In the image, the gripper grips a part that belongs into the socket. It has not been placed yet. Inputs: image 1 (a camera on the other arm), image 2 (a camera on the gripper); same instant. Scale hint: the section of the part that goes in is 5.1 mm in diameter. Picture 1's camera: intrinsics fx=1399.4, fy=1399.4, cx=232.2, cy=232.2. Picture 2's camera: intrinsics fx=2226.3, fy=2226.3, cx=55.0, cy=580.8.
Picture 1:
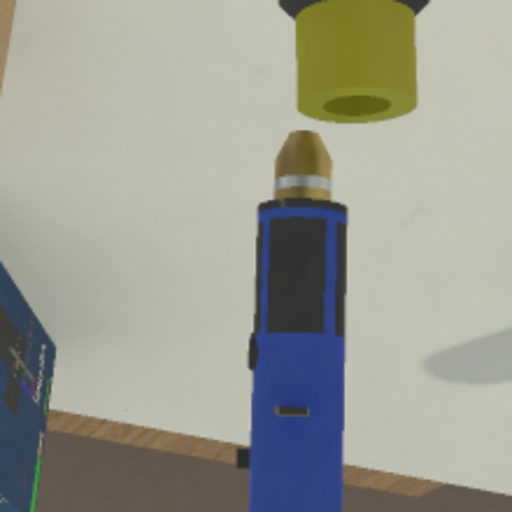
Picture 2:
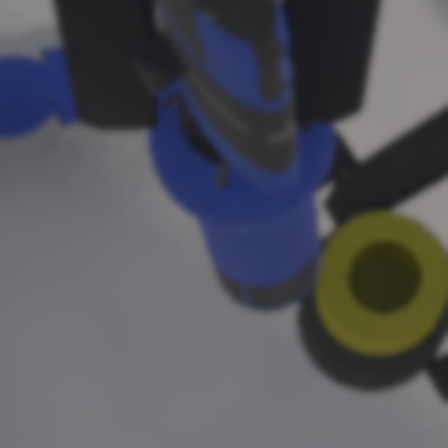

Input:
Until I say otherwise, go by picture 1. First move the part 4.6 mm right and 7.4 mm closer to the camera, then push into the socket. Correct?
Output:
Not yet. Tilt the part's back end 2° right, pivoting on its tip. Then make that move, and push it straight in.
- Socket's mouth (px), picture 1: (357, 106)
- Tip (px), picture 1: (304, 134)
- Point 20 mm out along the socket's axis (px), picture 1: (362, 342)
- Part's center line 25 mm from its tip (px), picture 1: (297, 415)
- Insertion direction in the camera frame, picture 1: [0.00, -0.98, 0.21]
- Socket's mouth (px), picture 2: (384, 277)
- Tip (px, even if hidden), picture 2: (270, 274)
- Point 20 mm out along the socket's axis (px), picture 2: (398, 232)
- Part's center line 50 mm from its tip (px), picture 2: (237, 116)
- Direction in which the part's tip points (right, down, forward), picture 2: [0.13, 0.04, 0.99]
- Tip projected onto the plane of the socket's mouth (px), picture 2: (270, 275)
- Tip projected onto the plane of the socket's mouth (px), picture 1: (304, 132)
